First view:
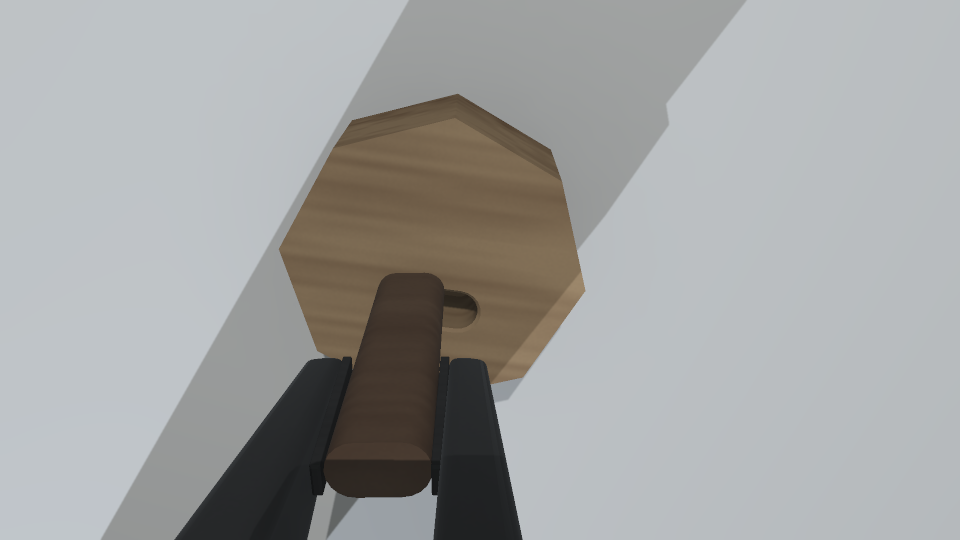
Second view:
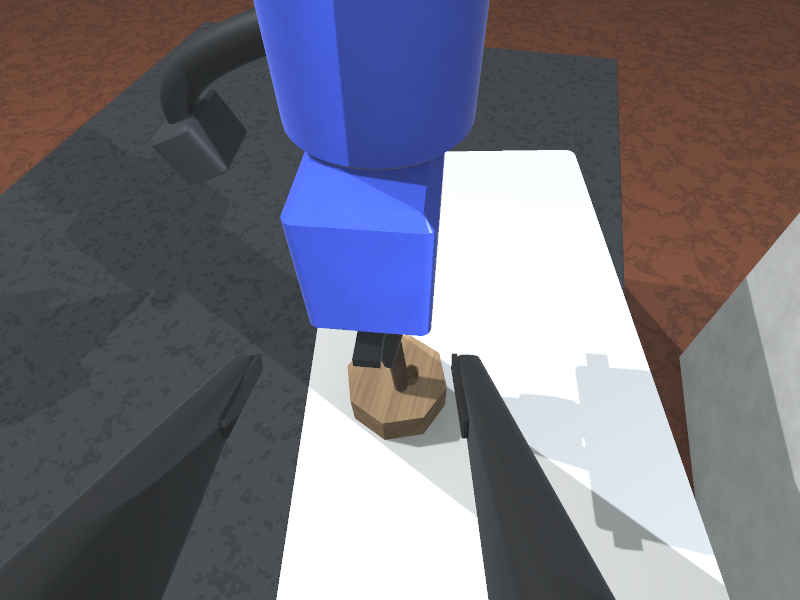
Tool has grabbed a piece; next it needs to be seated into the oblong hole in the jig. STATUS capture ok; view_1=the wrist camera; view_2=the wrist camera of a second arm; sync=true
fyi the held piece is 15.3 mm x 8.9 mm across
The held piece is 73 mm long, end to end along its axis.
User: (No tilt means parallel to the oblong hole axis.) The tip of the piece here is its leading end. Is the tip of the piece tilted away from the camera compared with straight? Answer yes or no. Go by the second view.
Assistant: no

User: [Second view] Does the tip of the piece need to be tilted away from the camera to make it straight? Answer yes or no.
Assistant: yes

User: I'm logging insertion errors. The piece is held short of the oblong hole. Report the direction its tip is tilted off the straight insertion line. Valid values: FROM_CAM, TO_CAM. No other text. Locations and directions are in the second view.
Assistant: TO_CAM

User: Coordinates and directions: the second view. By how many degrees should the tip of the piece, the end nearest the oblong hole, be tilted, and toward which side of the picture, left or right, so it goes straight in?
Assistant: 4° to the left

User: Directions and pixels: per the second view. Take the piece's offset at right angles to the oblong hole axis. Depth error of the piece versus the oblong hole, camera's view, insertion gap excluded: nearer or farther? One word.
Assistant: nearer

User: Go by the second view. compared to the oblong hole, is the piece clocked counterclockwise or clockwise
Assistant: counterclockwise

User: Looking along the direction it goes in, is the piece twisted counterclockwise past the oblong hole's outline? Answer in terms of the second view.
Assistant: Yes.

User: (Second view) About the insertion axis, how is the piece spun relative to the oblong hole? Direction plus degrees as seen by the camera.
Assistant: CCW 9°

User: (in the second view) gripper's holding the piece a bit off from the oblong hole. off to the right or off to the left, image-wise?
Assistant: to the left

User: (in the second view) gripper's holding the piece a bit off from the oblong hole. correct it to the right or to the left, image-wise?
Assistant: to the right
